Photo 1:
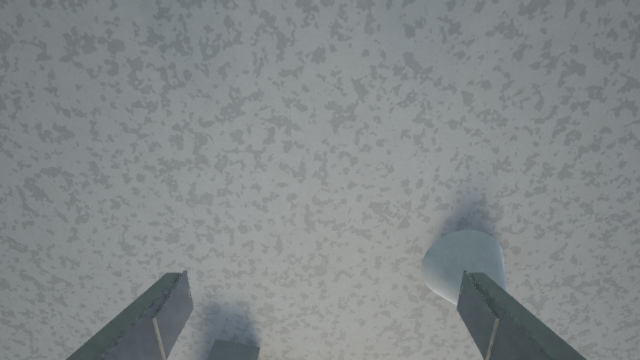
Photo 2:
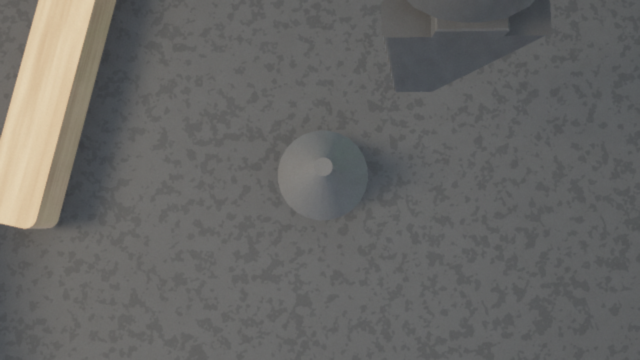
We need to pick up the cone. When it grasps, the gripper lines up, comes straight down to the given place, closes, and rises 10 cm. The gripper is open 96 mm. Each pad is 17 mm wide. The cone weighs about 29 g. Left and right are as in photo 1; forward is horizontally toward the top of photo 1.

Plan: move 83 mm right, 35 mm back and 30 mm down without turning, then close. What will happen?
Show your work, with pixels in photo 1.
Open fingertips: (395, 306) and (593, 307)
Their height above the table: 38 mm
Way in: clear.
The fingers overlap it by 5 mm from their tips.
Width at the pads: 12 mm
Once gripped, the pads press on it about 25° from head-on.
Weight: about 29 g
Center of mass: (471, 279), 1 mm horizontally from the middle of where it's gripped
The pads can hold that.
Answer: It's held firmly, and lifts cleanly.
